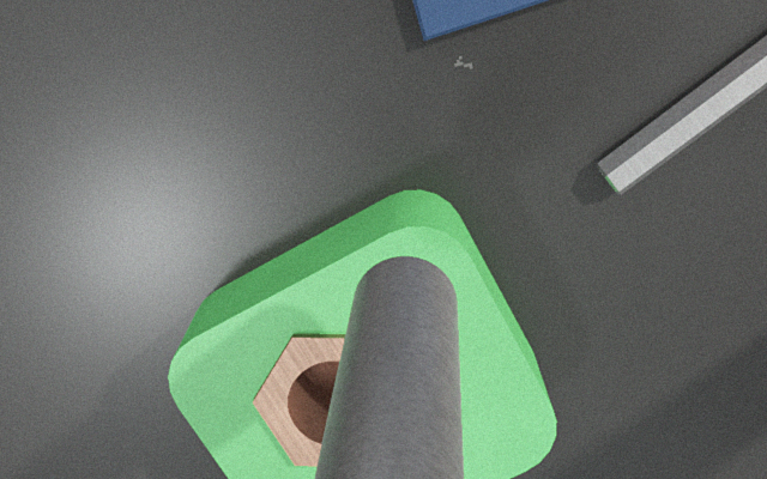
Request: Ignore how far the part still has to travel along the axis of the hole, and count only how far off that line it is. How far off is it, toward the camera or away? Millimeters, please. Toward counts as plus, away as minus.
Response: +29 mm
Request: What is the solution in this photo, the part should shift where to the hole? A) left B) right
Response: A
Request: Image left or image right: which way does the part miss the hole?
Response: Image right
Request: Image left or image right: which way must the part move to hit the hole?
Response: Image left
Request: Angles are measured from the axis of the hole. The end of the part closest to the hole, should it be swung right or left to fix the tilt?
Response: It should be swung left.
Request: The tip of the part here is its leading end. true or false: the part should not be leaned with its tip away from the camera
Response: false
